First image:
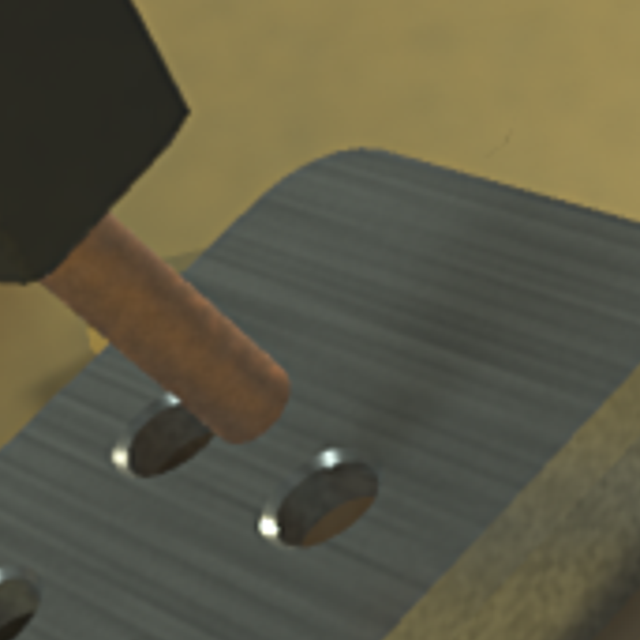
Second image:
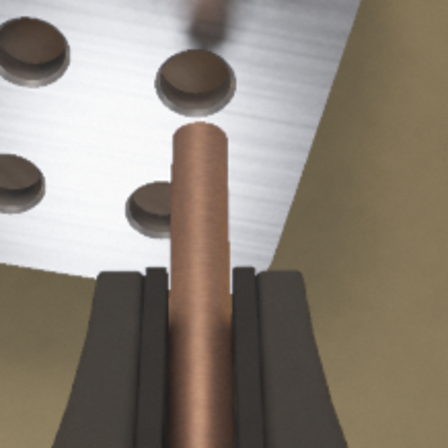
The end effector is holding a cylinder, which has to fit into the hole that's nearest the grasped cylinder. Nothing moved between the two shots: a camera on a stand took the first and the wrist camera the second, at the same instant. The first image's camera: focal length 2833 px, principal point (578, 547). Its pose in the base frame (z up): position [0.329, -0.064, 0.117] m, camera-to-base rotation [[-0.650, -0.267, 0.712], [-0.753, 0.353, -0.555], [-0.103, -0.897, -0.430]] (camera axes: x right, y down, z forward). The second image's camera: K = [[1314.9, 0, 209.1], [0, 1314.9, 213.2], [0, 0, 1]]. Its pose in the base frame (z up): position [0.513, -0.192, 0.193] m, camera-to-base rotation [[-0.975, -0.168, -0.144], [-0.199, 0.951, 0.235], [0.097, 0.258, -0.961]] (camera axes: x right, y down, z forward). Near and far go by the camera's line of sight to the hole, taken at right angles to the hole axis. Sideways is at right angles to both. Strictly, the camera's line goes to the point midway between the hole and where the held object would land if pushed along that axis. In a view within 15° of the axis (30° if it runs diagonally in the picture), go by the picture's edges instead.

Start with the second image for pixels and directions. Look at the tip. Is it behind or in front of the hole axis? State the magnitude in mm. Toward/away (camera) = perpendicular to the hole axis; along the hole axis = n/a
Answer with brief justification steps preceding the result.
The second image: tip at (199, 140), hole at (195, 84)
The first image: tip at (252, 404), hole at (321, 497)
Let g be the gap along the axis, d the offset away from the second image's camera, and s the offset to the right in the second image
s ≈ 0.5 mm
In the second image it looks 6.6 mm out along the axis: 0.55 g + 0.83 d = 6.6
In the first image it looks 8.4 mm out along the axis: 0.82 g - 0.3 d - 0.48 s = 8.4
Solving: g = 10.8 mm, d = 0.8 mm
Answer: 0.8 mm behind
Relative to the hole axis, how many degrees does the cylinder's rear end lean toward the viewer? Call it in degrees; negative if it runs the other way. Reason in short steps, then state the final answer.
If it were straight, the cylinder would be seen about 36° from end-on
It's seen about 49° from end-on
Its rear end leans 49 - 36 = 13° away from the viewer, so its tip points toward the viewer
Answer: -13
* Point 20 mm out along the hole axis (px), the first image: (190, 304)
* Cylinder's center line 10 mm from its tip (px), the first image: (168, 329)
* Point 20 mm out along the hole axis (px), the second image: (194, 182)
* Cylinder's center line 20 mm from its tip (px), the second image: (199, 278)
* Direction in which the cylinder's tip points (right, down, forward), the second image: [-0.01, -0.79, 0.61]
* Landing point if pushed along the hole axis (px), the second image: (199, 89)
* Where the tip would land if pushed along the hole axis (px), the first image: (321, 505)
